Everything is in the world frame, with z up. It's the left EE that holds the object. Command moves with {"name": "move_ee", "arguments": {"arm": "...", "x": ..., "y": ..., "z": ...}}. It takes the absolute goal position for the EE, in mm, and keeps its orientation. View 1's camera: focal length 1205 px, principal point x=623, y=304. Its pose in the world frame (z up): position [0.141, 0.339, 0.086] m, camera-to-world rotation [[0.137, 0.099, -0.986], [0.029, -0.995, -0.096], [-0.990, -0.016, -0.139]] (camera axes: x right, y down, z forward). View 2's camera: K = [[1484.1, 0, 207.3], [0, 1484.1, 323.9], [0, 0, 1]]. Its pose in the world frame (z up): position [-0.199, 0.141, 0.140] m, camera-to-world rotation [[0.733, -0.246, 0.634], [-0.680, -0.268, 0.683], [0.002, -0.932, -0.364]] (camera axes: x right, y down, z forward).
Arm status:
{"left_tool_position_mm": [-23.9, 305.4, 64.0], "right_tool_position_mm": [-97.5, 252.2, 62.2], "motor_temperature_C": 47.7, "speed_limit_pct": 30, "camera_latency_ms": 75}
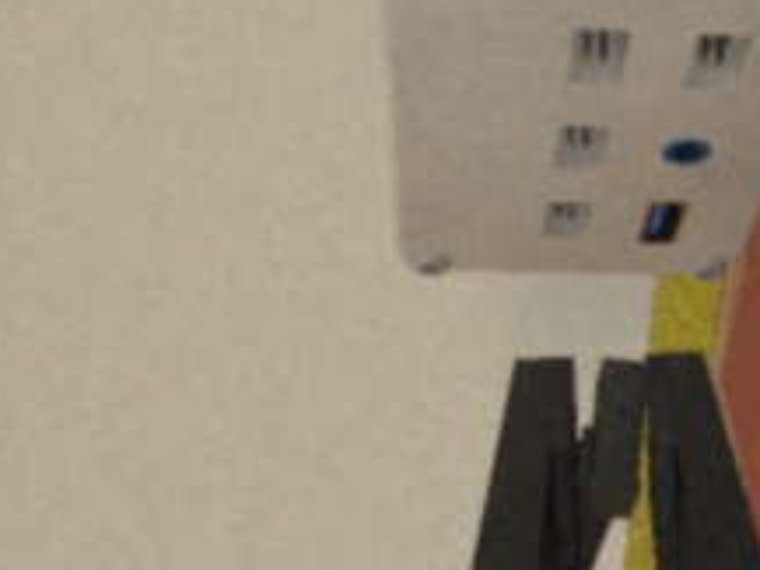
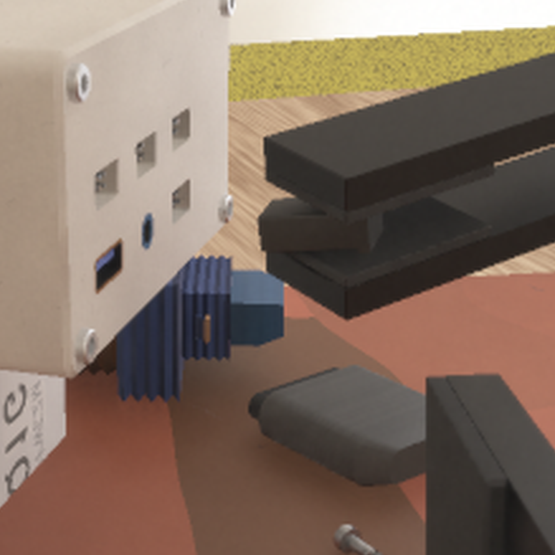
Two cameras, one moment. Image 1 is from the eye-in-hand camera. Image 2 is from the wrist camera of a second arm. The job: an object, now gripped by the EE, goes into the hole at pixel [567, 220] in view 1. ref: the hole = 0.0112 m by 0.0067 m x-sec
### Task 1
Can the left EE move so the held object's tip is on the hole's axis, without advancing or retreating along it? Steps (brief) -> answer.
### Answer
Now at [-23.9, 305.4, 64.0]
Move by [-4.8, -2.8, 6.5]
x: -23.9 - 4.8 = -28.7
y: 305.4 - 2.8 = 302.6
z: 64.0 + 6.5 = 70.5
Answer: {"name": "move_ee", "arguments": {"arm": "left", "x": -28.7, "y": 302.6, "z": 70.5}}
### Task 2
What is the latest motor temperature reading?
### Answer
47.7 C
